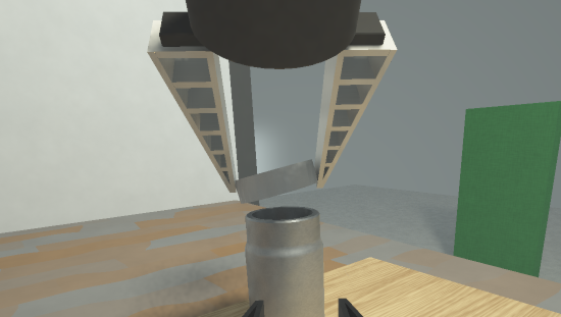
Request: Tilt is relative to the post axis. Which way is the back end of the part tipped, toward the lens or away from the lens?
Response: Away from the lens
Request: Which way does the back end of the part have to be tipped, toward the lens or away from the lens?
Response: Toward the lens
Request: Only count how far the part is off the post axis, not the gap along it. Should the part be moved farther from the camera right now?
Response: No
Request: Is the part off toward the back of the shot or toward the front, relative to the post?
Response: Toward the back
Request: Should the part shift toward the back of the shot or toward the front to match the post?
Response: Toward the front
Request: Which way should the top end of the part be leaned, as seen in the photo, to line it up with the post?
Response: Right
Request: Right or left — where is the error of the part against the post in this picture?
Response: Left
